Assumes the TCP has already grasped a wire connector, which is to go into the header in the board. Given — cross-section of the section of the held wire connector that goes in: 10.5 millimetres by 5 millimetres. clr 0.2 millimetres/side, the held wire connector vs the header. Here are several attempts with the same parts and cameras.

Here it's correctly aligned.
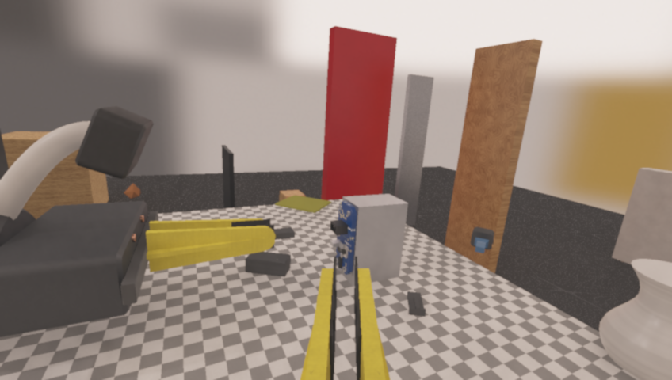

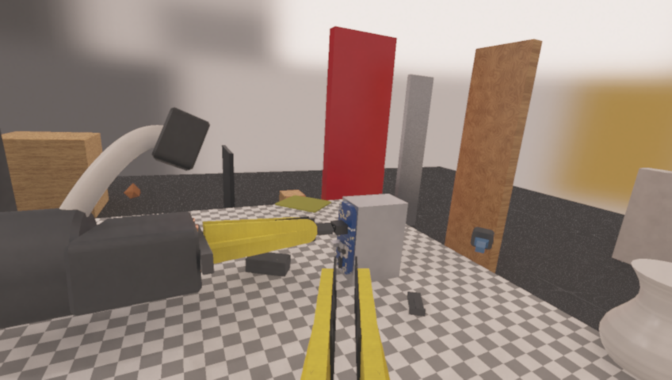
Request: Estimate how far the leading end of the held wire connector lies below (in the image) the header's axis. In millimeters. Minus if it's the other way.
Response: +0.1

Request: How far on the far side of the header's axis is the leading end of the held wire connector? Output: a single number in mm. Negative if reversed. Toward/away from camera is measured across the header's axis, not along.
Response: 0.0

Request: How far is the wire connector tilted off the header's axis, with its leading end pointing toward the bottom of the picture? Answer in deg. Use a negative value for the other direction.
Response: +2

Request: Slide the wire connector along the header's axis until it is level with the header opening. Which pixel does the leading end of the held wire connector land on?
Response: (333, 228)

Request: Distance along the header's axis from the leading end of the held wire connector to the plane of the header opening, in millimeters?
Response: 1.4 mm

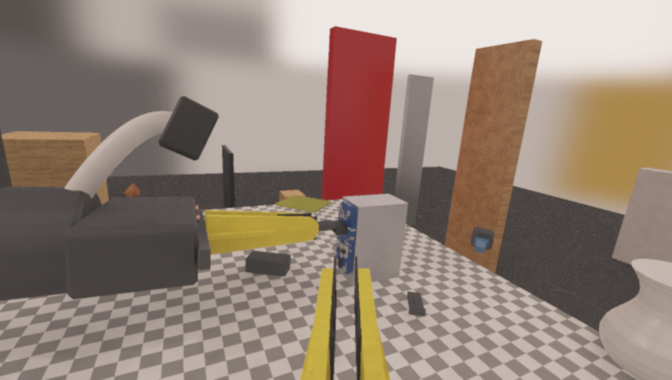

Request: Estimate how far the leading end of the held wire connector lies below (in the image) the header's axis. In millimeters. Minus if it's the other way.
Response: -3.2

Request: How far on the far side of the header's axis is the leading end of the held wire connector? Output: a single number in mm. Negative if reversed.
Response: -1.7

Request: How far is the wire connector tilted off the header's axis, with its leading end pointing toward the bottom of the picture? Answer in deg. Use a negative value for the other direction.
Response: -3

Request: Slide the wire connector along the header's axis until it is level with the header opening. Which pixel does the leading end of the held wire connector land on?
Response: (333, 224)

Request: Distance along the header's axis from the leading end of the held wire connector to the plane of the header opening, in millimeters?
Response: 0.4 mm

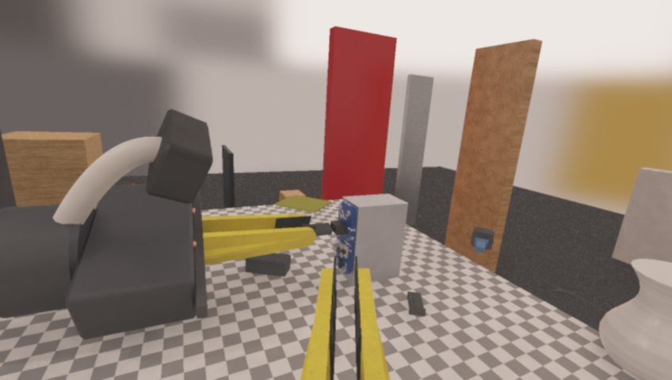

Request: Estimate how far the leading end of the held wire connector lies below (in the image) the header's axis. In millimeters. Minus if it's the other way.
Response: +0.1

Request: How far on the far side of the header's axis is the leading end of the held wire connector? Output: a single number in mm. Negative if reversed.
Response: +1.4

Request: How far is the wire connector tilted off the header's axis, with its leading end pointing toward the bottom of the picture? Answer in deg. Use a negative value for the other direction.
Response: 0

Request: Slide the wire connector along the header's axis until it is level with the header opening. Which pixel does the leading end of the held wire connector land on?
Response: (332, 228)

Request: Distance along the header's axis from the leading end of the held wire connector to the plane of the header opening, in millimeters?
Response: 2.0 mm

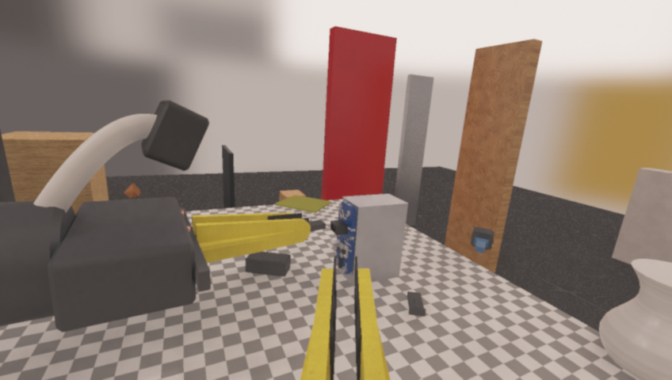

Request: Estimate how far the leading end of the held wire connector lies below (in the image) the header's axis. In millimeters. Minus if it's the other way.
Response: -4.1

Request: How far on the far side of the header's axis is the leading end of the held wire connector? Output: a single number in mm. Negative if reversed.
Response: +1.2

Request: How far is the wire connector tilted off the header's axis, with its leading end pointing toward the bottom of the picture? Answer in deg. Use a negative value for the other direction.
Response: -4

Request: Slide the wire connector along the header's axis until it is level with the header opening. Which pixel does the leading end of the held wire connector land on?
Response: (332, 223)

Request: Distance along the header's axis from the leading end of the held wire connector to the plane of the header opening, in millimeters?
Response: 8.2 mm

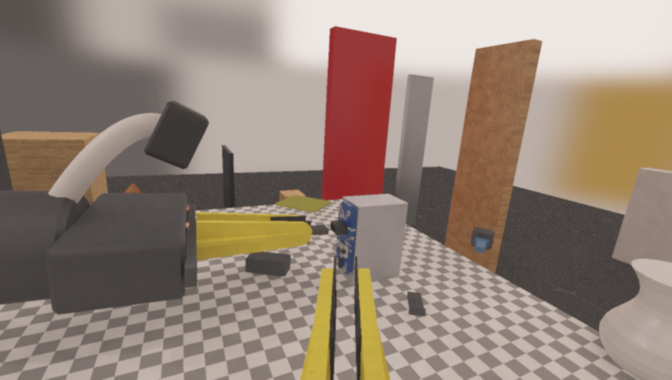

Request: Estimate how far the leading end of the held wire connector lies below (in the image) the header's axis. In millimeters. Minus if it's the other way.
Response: +0.7

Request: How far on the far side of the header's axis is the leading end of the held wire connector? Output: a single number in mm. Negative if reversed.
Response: -1.6

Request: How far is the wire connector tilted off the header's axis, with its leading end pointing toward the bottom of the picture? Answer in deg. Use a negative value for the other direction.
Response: +3

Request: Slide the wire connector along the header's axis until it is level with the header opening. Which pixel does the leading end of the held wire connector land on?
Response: (334, 228)

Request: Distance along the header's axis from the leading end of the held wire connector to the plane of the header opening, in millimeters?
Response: 6.5 mm

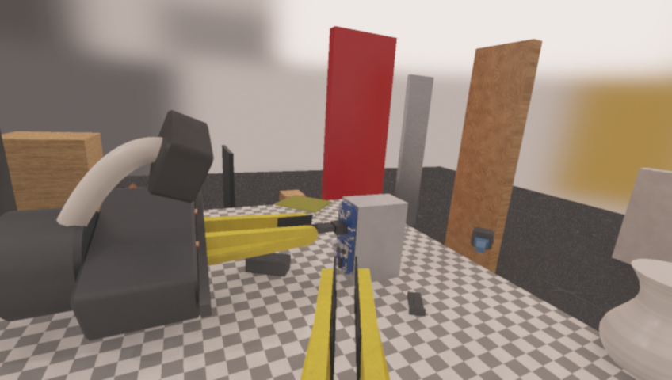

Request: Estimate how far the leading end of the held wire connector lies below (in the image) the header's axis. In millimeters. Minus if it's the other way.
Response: -1.0

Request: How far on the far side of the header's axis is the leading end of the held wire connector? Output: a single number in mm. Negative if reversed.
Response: +1.7

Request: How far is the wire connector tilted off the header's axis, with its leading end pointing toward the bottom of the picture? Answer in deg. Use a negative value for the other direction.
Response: -1

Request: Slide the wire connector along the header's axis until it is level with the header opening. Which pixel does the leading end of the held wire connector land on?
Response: (332, 226)

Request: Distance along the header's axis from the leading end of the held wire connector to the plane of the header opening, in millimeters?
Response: 0.3 mm

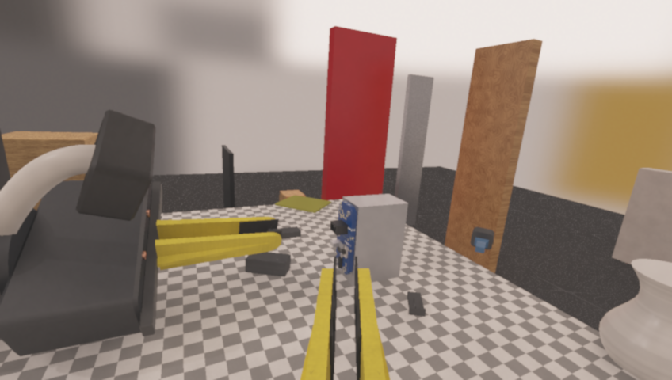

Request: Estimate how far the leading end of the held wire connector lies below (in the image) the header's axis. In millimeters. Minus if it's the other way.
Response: -0.1

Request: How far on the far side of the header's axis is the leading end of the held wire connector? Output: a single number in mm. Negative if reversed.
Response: 0.0

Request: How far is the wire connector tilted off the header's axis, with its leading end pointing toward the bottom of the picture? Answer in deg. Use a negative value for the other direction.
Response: 0

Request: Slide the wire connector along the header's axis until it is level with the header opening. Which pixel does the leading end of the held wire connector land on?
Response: (333, 227)

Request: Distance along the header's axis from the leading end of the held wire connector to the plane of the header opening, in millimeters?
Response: 29.3 mm
